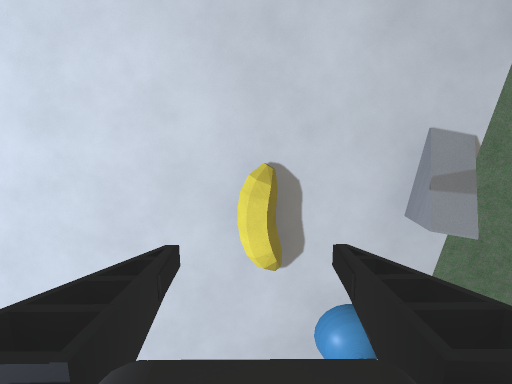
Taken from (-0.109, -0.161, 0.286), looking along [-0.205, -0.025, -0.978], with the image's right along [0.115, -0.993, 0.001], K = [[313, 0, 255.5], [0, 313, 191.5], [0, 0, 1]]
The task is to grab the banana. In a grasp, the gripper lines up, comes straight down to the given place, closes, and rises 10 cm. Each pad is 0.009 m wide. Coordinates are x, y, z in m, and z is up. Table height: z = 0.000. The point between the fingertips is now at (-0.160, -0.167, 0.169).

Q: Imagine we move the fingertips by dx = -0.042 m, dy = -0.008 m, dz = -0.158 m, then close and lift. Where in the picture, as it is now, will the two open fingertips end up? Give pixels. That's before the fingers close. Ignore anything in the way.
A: (225, 230) and (291, 229)

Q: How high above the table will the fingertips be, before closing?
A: 0.011 m

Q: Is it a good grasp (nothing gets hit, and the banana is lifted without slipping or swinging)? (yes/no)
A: yes

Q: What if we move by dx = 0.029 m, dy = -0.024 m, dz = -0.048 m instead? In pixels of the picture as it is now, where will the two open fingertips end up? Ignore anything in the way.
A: (249, 173) and (364, 173)

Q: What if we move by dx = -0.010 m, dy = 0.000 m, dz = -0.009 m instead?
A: (182, 268) and (322, 267)

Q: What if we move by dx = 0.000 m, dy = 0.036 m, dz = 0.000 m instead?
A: (88, 245) and (242, 244)

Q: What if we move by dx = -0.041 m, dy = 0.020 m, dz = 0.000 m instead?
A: (127, 339) and (270, 338)

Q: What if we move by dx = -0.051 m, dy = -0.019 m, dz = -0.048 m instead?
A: (226, 307) and (330, 306)
